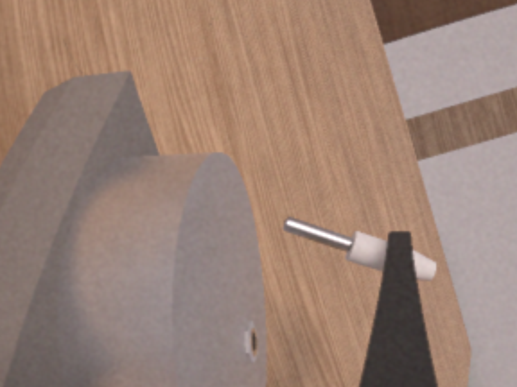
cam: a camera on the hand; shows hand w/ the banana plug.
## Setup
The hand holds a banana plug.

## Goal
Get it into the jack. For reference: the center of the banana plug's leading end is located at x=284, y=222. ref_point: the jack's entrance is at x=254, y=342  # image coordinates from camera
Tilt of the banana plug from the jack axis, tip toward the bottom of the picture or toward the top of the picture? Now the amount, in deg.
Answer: Up, 20 degrees

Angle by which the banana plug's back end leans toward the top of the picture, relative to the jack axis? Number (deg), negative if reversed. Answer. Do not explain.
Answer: -20

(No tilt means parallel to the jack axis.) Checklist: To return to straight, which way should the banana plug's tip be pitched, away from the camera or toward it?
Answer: The tip should be pitched 15° away from the camera.

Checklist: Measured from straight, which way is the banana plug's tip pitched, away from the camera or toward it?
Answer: The tip is pitched 15° toward the camera.
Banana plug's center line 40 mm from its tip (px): x=429, y=270
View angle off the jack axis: 77 degrees
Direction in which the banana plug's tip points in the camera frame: [-0.92, -0.34, -0.21]
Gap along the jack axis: 9 mm
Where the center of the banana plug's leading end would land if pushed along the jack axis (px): x=248, y=224
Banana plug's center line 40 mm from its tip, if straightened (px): x=443, y=214
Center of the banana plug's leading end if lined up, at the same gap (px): x=290, y=341
